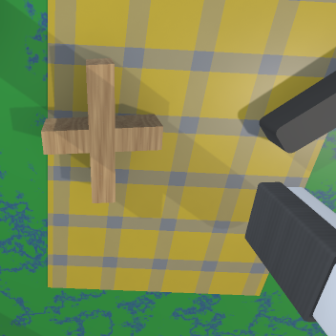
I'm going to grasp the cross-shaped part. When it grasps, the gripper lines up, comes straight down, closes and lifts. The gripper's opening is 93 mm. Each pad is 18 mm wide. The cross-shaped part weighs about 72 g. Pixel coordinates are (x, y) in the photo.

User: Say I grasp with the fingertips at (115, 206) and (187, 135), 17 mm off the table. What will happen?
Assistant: A finger catches its edge, and pushes it aside.
